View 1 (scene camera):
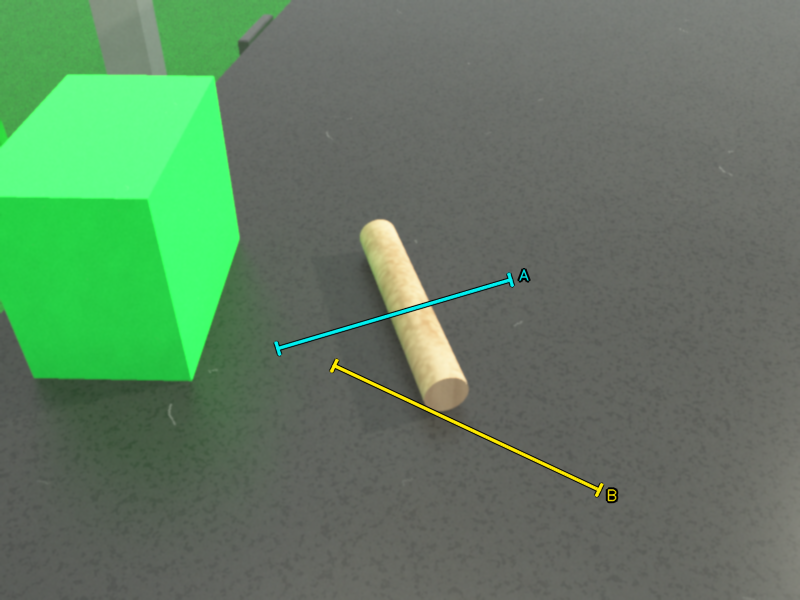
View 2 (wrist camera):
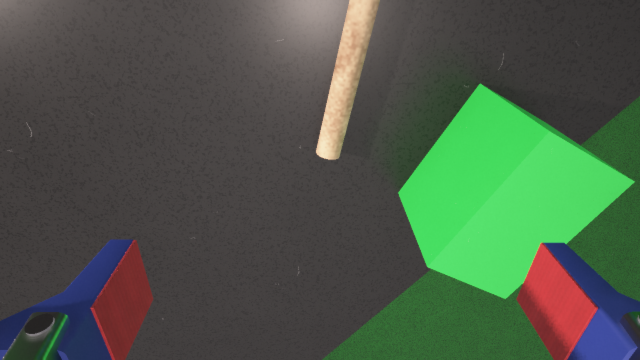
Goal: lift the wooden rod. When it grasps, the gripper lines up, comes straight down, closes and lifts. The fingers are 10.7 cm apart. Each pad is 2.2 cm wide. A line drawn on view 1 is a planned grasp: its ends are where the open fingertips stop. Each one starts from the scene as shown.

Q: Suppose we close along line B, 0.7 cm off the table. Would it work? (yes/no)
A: no

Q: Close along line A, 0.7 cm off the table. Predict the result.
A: A finger hits the plastic block on the way in.
